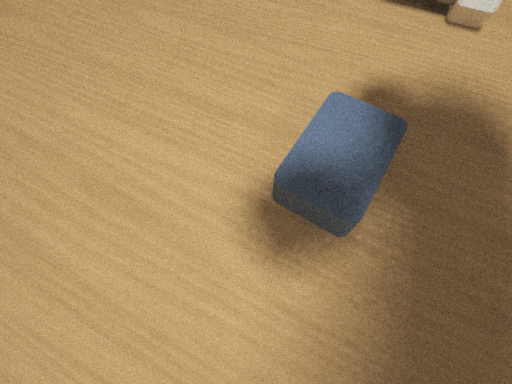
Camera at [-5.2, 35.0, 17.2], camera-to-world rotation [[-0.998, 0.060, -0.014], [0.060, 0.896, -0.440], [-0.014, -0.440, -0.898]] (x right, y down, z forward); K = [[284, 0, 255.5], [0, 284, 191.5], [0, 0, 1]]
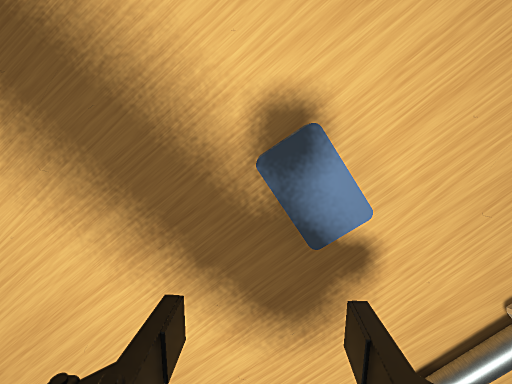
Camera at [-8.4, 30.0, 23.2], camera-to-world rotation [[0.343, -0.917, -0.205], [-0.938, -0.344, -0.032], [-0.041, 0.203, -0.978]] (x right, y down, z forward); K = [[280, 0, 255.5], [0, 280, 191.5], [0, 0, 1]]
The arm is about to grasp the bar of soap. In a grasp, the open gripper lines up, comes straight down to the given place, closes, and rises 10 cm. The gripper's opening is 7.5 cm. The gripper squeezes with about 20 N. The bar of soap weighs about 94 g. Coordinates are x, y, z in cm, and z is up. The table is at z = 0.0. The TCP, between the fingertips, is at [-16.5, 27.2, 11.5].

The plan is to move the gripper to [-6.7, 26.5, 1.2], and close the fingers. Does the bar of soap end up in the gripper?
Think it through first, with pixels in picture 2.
Open fingertips: [270, 127] and [370, 128]
Their height above the table: 1.2 cm
Way in: clear.
The fingers overlap it by 1.3 cm from their tips.
They meet a corner or a slope.
That's too steep for friction to hold.
Answer: No

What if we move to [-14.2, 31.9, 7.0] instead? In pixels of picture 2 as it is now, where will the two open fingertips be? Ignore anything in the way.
[143, 212] and [266, 215]

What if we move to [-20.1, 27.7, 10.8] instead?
[160, 361] and [304, 367]

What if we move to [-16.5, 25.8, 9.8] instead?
[219, 306] and [361, 310]

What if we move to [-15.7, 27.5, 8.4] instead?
[199, 269] and [331, 273]

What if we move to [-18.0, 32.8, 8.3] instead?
[102, 272] and [229, 276]

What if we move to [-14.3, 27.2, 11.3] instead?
[200, 276] and [363, 281]
